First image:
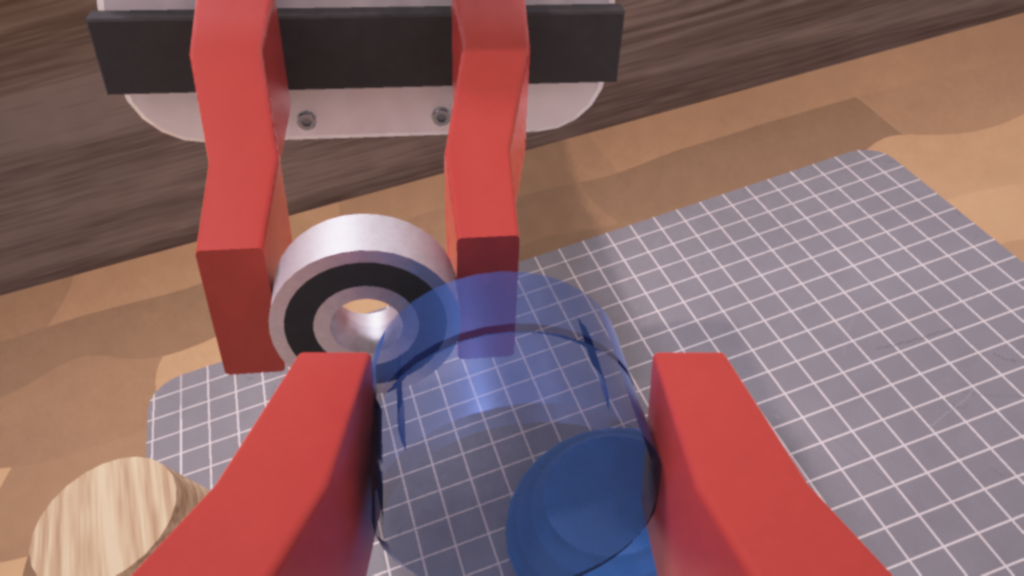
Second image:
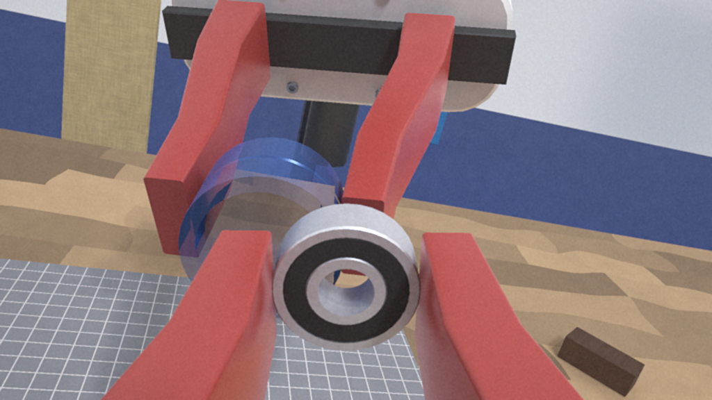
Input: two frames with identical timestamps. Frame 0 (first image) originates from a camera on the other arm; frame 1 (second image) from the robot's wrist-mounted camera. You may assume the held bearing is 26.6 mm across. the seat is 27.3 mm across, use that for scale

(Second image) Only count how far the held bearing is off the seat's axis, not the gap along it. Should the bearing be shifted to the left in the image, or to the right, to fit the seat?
It should be shifted to the left.

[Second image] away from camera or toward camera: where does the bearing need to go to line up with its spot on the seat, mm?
away from camera, 5 mm
